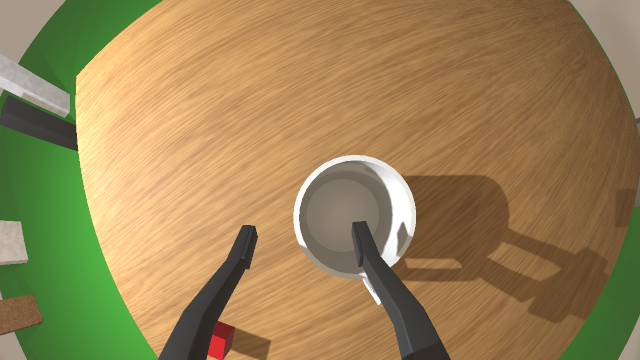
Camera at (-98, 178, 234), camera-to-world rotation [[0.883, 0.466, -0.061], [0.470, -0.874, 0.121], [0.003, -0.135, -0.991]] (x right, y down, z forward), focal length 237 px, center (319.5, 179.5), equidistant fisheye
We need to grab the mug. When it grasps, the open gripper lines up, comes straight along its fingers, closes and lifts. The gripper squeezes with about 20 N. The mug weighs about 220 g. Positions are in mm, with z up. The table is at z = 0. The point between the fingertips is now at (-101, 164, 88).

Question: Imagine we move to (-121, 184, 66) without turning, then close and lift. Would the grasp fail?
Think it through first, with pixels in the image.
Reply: Open fingertips: (253, 190) and (334, 187)
Their height above the table: 66 mm
Way in: clear.
The fingers overlap it by 30 mm from their tips.
Width at the pads: 9 mm
Once gripped, the pads press on it about 10° from head-on.
Weight: about 220 g
Center of mass: (350, 222)
The pads can hold that.
Answer: No
